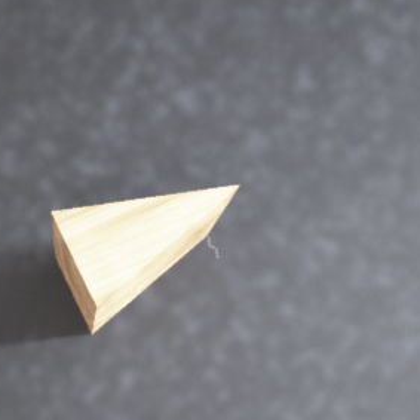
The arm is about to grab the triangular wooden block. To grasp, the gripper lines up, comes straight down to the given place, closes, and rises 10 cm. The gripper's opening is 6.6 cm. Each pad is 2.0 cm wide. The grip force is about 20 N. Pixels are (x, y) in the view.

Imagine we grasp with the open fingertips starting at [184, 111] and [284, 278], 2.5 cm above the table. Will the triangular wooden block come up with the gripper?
Yes.
